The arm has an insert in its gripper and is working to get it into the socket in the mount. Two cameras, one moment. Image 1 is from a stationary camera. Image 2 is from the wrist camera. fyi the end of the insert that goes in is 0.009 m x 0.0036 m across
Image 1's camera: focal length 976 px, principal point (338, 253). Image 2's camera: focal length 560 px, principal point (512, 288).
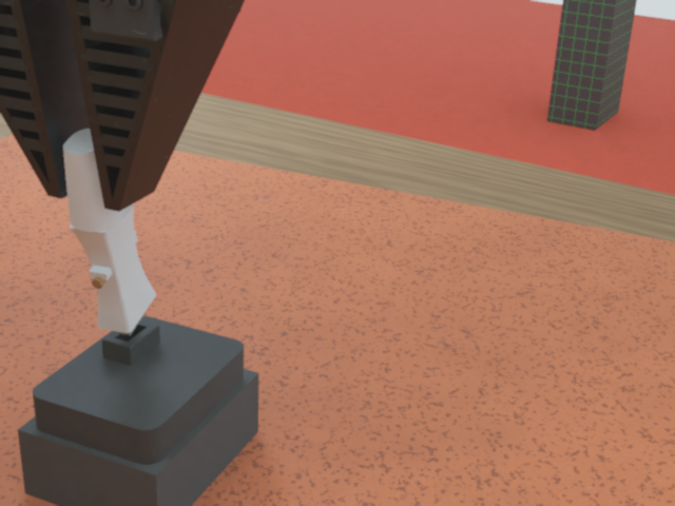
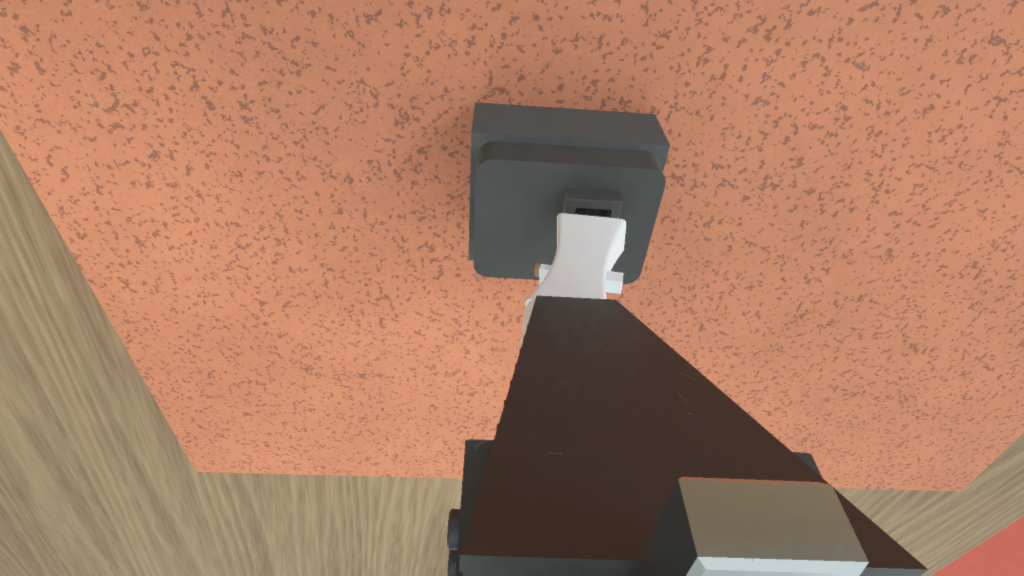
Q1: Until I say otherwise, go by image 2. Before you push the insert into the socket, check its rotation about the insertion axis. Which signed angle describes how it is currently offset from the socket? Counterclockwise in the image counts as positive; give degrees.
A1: +6.6°
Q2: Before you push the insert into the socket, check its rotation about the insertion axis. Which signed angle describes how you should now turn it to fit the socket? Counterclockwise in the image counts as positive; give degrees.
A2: -6.6°
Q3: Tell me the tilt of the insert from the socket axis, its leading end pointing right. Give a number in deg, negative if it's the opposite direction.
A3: 14.1
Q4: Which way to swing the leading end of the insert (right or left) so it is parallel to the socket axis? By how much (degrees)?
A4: left, 14.1°
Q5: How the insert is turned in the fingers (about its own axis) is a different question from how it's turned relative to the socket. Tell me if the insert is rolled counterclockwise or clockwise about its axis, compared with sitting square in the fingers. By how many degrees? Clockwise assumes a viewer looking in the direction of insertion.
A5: counterclockwise, 6.5°
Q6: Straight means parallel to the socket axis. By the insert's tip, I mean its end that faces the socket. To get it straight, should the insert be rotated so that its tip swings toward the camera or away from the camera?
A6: Toward the camera
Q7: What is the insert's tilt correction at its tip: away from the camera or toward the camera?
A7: The tip needs 4.1° toward the camera.
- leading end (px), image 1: (131, 325)
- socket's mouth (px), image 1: (131, 332)
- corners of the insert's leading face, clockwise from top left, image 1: (132, 315), (142, 316), (130, 335), (119, 333)
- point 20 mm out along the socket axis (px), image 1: (127, 272)
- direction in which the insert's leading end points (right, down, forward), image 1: [0.05, 0.78, 0.62]
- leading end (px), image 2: (593, 221)
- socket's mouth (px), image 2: (592, 215)
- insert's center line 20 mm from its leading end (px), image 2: (582, 262)
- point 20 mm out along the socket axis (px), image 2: (601, 258)
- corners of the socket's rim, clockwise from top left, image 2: (575, 207), (612, 209), (609, 224), (573, 222)
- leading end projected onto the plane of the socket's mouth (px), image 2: (592, 216)
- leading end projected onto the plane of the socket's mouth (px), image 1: (131, 332)
